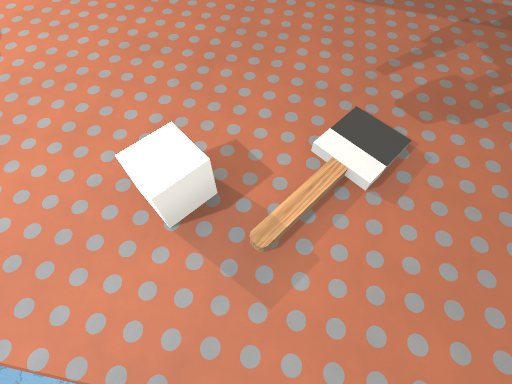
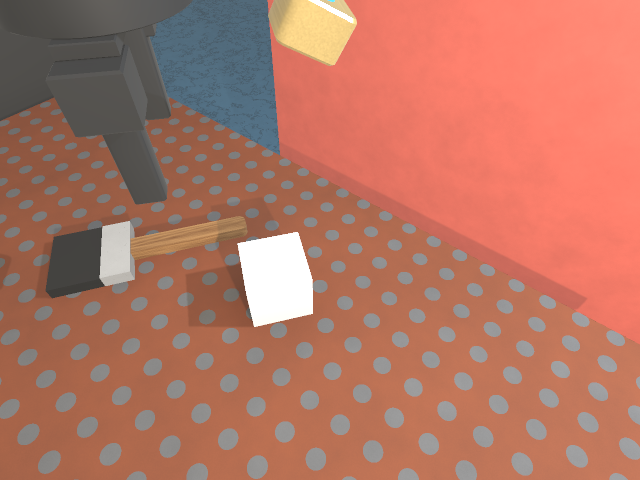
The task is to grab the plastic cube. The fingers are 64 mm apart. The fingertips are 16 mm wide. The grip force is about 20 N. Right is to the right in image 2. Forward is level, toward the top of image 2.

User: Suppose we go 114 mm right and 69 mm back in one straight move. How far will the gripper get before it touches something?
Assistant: All the way
